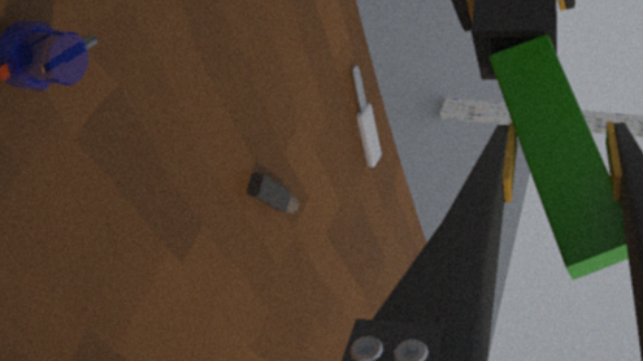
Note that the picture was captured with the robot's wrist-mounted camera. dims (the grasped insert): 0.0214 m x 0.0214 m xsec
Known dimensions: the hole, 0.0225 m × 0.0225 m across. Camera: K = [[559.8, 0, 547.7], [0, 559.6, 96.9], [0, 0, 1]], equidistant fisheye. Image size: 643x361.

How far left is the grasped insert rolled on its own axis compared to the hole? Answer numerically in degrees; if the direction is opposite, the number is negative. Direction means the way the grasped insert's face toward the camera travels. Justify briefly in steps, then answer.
Across its tip, its midline runs from (495, 72) to (552, 51)
Matched to the hole, that would run from (494, 70) to (552, 53)
So it's rolled about 7° left
Answer: +7
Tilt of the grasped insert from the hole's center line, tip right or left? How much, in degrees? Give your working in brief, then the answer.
Tip at (523, 61)
50 mm back along its center line: (573, 187)
If it were straight, that would be at (518, 194)
The difference has a component of 55.3 px right
At about 3.25 px/mm, that's 55.3 / 3.25 = 17.0 mm
Its tail end leans asin(17.0 / 50) = 20° that way, so its tip points left
Answer: left, 20°
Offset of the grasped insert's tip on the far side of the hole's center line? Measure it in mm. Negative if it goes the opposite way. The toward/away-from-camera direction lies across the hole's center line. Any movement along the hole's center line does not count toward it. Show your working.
Tip at (523, 61), hole at (516, 56)
Gap along the axis ≈ 4.9 mm
Pushed straight in, it lands at (524, 50)
Its miss has a component of 6.0 px toward the camera
Scale that way ≈ 1.68 px/mm
Offset = 6.0 / 1.68 = 3.6 mm
Answer: -3.6
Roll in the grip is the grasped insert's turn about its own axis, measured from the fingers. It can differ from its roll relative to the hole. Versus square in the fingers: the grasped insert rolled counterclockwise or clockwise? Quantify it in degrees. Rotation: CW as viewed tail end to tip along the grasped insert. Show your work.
Across its tip, its midline runs from (495, 72) to (552, 51)
Square in the fingers, that would run from (494, 70) to (552, 53)
So it's rolled about 6° counterclockwise
Answer: counterclockwise, 6°
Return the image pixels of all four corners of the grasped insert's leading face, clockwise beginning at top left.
(488, 56), (548, 34), (556, 67), (501, 87)
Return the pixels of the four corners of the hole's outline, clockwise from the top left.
(481, 37), (546, 36), (548, 74), (488, 74)
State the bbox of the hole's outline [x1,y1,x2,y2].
[481, 36, 548, 74]
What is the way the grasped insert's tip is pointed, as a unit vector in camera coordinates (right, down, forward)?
[-0.33, -0.81, 0.49]
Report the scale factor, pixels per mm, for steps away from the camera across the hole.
1.7
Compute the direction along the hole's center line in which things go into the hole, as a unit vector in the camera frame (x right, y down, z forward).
[0.01, -0.84, 0.54]
